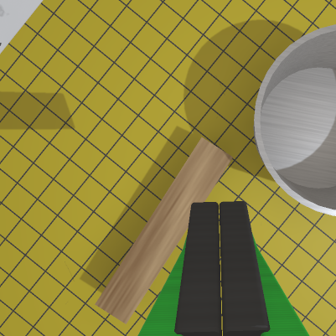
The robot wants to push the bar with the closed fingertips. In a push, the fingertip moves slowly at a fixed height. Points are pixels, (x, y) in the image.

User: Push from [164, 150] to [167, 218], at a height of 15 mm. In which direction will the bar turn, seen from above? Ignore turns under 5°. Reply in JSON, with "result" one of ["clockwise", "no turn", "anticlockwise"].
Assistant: {"result": "clockwise"}
